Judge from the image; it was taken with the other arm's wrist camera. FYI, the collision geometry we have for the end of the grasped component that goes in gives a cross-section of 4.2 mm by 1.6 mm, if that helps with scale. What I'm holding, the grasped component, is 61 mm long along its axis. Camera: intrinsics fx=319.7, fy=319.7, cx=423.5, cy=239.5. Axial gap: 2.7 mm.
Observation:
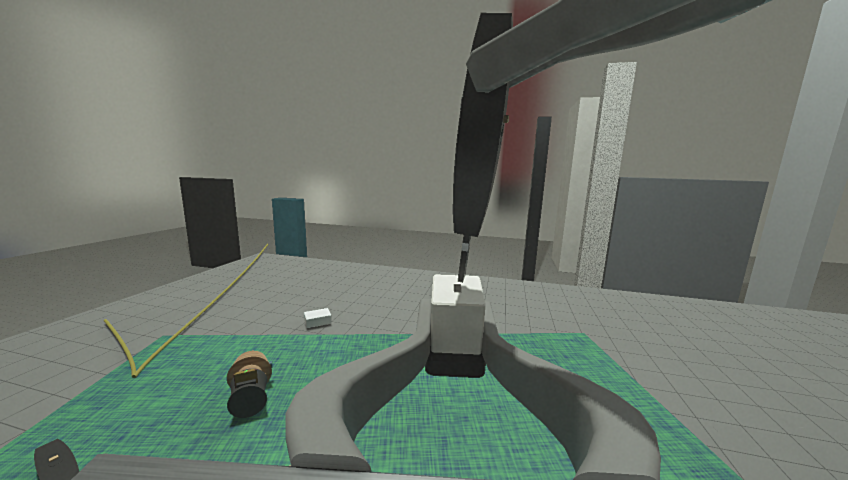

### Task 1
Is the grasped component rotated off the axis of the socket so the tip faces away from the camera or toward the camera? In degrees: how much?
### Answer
1 degree away
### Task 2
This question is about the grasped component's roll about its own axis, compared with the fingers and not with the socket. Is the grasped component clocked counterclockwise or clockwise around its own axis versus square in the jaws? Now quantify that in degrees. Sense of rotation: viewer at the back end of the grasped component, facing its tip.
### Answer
Unclear from this view: somewhere between 23 degrees clockwise and 8 degrees counterclockwise. I'd look again from closer, or from another side.
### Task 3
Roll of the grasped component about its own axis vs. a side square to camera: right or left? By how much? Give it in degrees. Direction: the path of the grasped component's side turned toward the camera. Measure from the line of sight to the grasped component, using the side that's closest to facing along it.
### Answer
Hard to tell from this view: somewhere between 24 degrees left and 7 degrees right. A closer look or another angle would help.
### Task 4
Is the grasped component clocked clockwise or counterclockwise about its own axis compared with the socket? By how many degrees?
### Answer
Unclear from this view: somewhere between 23 degrees clockwise and 8 degrees counterclockwise. A closer look or another angle would help.
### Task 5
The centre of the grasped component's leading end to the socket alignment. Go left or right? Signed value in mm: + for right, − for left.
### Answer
-1
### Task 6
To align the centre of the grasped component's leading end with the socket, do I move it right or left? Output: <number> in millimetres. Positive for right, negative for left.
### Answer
-1
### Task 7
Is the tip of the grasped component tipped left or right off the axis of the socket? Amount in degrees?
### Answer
4 degrees left
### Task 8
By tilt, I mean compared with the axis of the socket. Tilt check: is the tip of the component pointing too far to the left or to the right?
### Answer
left
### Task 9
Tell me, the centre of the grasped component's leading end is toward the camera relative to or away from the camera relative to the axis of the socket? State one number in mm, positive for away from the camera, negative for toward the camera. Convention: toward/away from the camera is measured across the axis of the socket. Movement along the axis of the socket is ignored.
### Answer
0
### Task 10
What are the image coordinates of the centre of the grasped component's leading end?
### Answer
x=461, y=278
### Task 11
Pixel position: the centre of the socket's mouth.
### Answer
x=457, y=288
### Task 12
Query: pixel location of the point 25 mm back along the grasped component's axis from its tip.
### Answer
x=473, y=191
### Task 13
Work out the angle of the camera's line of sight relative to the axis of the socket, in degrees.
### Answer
61
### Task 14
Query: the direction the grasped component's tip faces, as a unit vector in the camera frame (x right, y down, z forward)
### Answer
[-0.08, 0.92, 0.38]
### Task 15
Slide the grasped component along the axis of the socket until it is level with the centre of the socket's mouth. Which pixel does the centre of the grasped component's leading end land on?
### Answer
x=460, y=287
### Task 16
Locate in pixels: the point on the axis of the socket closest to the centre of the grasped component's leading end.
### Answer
x=457, y=279
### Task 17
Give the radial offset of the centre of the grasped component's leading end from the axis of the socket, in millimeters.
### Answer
1
